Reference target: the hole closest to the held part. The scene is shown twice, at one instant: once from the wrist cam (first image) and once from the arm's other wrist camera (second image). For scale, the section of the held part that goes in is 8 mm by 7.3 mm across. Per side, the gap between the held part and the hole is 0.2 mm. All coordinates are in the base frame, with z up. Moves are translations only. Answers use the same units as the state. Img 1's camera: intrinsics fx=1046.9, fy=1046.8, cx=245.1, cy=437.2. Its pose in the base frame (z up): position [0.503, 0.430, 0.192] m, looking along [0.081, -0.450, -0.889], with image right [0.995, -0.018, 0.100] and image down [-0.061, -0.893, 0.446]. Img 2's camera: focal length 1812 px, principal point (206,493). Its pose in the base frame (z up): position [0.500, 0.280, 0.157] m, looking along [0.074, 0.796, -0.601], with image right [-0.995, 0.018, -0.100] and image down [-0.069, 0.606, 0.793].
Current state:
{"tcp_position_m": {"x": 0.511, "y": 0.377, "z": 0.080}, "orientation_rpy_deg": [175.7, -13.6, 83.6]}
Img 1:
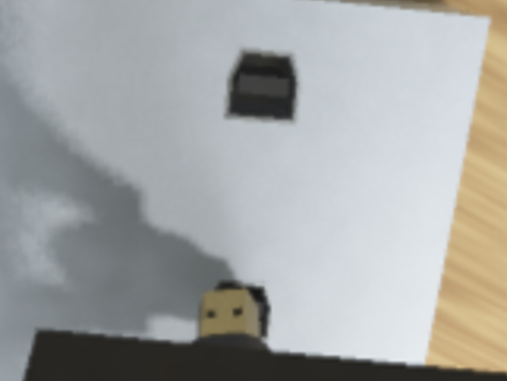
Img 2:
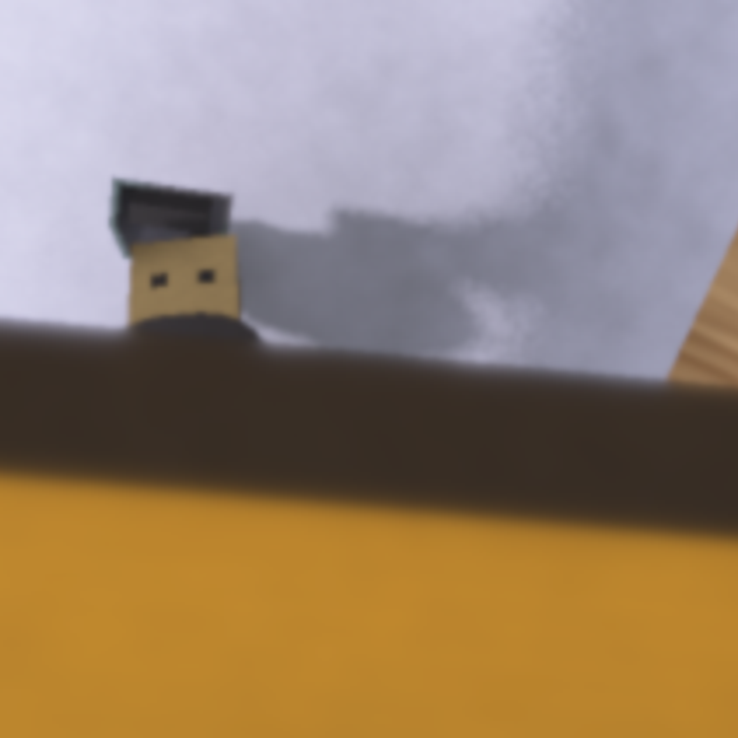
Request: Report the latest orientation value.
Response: [175.7, -13.6, 83.6]

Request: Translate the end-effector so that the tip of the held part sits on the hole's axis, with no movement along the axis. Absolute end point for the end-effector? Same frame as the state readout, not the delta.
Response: {"x": 0.513, "y": 0.376, "z": 0.080}
